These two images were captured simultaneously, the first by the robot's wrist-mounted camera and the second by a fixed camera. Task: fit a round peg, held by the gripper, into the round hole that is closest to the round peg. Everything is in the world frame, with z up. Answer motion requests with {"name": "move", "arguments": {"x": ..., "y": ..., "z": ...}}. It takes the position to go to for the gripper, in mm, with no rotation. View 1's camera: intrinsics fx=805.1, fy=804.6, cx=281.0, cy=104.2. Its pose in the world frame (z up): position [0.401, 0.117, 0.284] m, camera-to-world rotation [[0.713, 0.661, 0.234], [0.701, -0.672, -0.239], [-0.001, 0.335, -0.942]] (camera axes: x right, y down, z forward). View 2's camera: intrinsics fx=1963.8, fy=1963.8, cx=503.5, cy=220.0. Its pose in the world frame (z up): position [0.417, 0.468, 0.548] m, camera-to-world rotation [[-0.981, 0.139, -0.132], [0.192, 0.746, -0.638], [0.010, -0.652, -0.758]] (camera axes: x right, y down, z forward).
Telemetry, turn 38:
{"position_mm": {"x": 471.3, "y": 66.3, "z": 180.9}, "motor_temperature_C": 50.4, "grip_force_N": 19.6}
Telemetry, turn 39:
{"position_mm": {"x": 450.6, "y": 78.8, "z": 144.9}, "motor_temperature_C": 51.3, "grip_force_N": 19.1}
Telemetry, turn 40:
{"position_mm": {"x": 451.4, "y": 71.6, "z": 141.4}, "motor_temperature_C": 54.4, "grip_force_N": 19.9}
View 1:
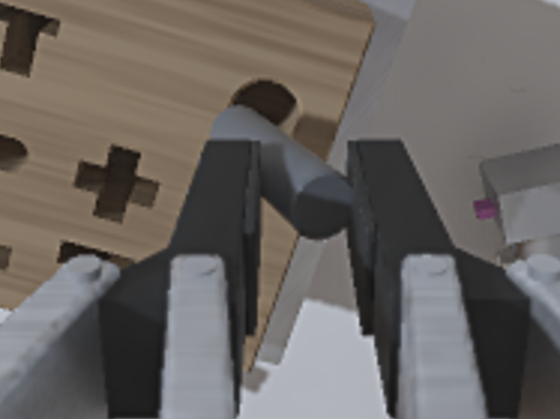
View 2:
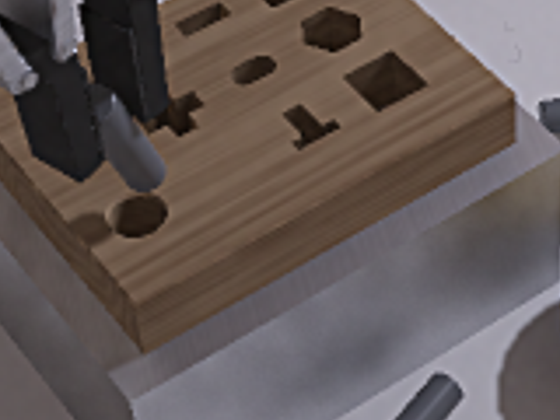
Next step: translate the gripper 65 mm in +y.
{"name": "move", "arguments": {"x": 451.4, "y": 136.6, "z": 141.4}}
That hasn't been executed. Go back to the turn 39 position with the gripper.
{"name": "move", "arguments": {"x": 450.6, "y": 78.8, "z": 144.9}}
